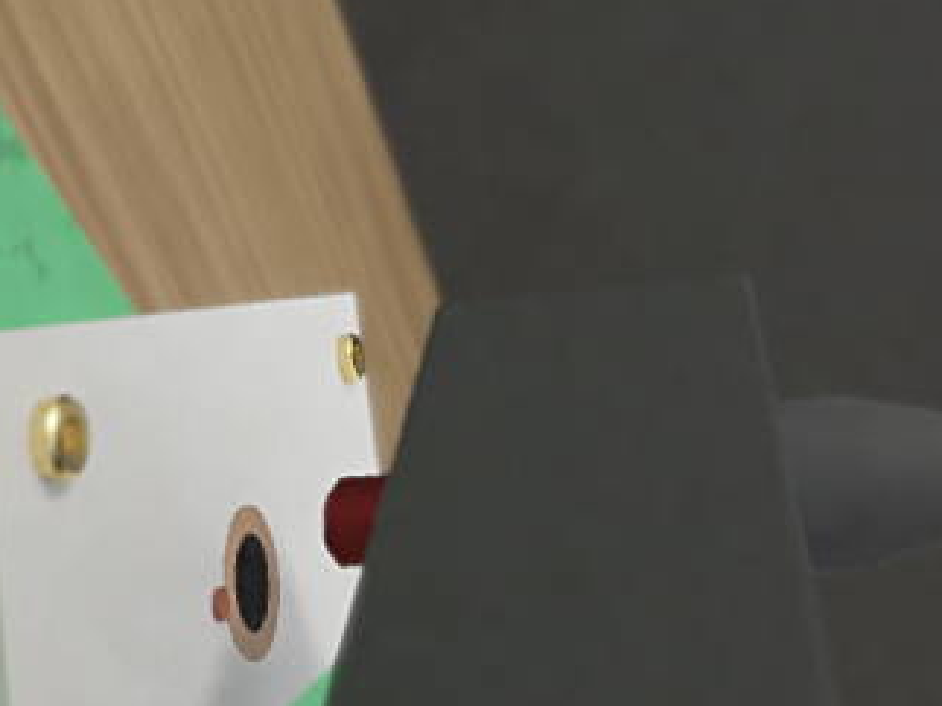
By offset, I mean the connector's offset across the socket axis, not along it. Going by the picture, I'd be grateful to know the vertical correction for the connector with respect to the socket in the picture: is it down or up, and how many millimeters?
Down, 2.7 mm

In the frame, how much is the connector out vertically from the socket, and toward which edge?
2.7 mm, toward the top edge

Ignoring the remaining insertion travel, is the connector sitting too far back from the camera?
No.

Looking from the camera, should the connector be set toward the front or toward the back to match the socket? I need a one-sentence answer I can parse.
It should be set toward the back.

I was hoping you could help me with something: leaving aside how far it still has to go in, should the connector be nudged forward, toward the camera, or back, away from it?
back

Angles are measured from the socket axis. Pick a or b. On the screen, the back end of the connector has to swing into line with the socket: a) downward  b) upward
b
